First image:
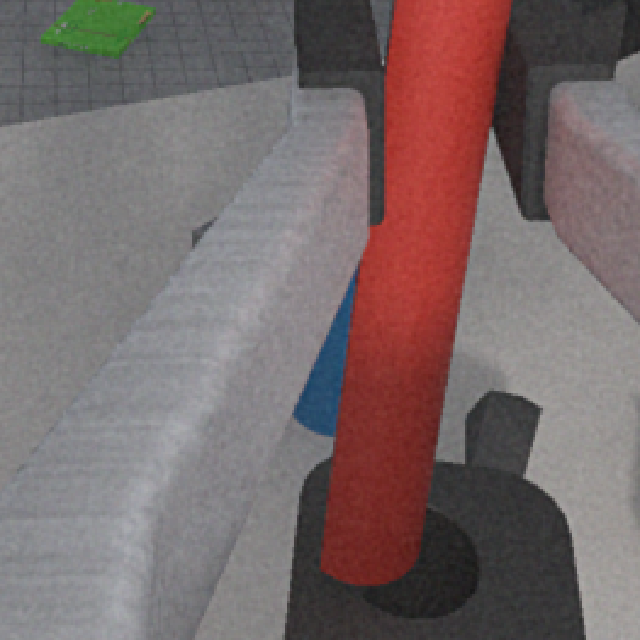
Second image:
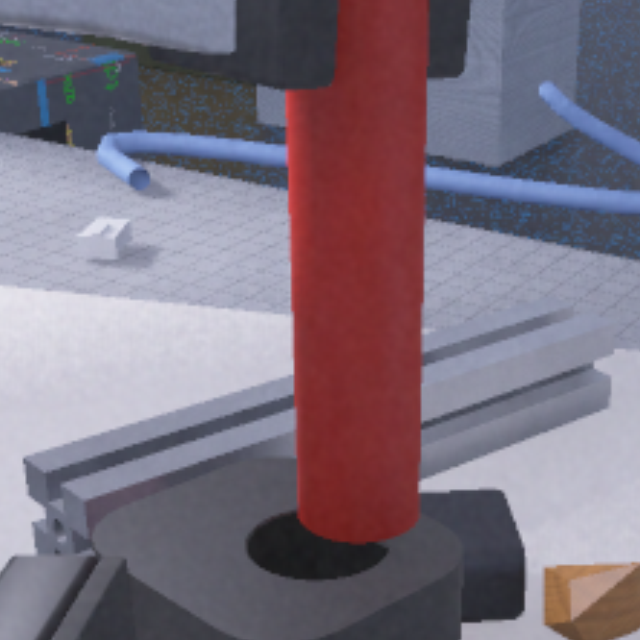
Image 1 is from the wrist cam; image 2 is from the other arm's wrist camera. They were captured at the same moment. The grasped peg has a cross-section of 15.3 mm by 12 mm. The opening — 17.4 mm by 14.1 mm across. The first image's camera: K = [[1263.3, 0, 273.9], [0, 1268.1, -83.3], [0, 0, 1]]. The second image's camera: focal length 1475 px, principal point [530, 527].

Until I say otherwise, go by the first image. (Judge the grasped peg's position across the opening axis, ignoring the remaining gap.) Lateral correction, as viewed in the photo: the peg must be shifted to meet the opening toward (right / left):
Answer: Right
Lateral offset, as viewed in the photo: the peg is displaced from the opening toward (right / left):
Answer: Left
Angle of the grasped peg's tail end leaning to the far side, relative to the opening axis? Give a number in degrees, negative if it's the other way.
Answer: 1
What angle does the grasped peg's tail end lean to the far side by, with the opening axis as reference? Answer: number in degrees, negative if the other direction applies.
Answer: 1
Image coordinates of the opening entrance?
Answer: [408, 555]
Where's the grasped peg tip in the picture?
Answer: [358, 533]
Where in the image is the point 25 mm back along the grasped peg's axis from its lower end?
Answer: [382, 369]
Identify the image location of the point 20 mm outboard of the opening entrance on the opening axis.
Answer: [428, 428]
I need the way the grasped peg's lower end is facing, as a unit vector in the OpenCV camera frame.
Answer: [-0.09, 0.93, 0.35]
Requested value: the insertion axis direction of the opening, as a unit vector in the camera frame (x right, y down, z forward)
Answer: [-0.08, 0.93, 0.36]
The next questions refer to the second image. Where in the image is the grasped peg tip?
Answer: [359, 511]
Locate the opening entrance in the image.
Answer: [318, 542]
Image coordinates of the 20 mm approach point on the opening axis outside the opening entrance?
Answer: [314, 394]
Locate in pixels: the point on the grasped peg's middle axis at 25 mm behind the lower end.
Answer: [358, 326]
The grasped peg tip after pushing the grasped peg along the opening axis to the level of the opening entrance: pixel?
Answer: [359, 525]
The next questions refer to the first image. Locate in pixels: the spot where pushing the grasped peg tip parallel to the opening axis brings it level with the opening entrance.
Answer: [357, 545]
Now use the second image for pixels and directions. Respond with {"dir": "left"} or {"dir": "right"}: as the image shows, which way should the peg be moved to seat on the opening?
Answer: {"dir": "left"}
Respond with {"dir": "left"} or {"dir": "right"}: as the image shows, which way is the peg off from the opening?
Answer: {"dir": "right"}
